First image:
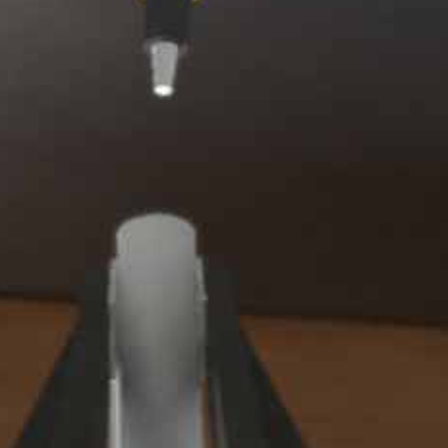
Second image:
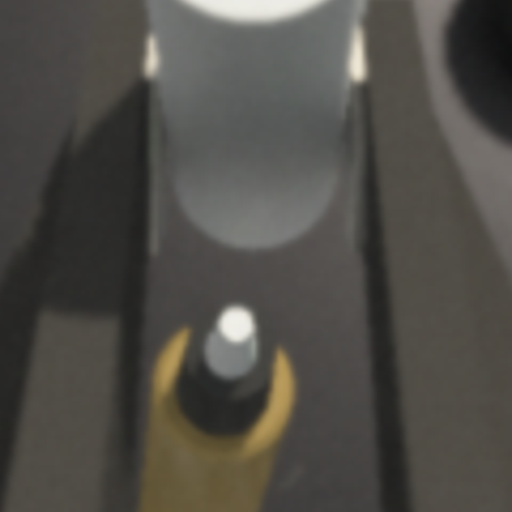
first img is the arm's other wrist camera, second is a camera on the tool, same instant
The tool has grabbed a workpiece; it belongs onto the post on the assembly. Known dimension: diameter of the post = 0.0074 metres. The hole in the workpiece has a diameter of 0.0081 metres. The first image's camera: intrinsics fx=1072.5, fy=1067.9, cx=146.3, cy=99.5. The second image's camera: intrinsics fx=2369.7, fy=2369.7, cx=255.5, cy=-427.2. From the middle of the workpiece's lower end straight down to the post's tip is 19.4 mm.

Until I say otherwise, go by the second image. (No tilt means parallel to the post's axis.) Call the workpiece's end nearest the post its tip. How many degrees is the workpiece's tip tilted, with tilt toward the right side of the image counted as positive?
2°

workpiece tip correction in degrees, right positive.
-2

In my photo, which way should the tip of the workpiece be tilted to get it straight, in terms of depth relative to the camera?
Toward the camera

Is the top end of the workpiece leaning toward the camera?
Yes

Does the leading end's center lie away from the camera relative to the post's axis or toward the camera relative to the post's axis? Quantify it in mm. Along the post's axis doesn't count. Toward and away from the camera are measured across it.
4.6 mm away

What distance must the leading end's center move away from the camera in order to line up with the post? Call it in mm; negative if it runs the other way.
-4.6

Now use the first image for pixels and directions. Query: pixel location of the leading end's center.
[156, 231]

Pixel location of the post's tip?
[163, 90]

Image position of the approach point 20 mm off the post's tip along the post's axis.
[155, 222]

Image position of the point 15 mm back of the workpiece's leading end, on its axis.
[157, 335]

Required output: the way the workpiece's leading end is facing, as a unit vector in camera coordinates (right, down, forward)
[-0.01, -0.84, 0.55]

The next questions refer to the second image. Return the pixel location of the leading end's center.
[254, 164]

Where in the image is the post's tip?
[236, 324]

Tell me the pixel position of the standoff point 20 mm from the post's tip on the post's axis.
[255, 236]

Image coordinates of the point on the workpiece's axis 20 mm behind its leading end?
[254, 83]

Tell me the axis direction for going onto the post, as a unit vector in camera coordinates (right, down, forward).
[-0.06, 0.54, 0.84]

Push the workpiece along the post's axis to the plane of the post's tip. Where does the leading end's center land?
[236, 256]

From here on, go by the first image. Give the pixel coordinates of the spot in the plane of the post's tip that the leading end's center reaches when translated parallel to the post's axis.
[163, 105]

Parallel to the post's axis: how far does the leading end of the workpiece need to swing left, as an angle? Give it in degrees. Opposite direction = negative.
-4

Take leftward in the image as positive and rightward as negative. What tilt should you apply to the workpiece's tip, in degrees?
-4°
